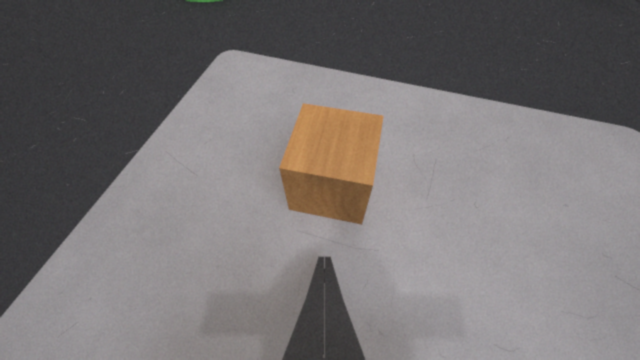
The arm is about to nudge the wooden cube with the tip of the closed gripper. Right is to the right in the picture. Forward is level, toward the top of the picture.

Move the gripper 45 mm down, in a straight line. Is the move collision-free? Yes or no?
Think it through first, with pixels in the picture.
Path of the gripper's tip: [324, 263] to [324, 283]
Height above the table: 6 mm to -39 mm
After 3 mm, a finger hits the table at [324, 273].
Answer: No
